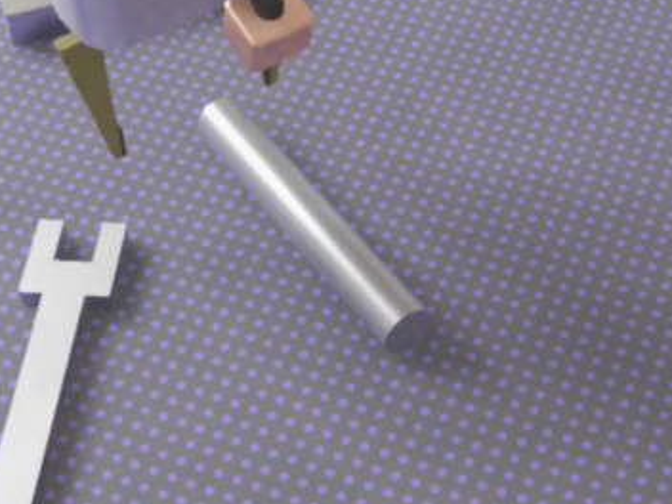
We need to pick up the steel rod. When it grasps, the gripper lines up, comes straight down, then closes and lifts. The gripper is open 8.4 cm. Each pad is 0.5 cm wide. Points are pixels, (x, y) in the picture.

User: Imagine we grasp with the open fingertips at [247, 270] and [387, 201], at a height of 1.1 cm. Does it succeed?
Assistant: Yes.
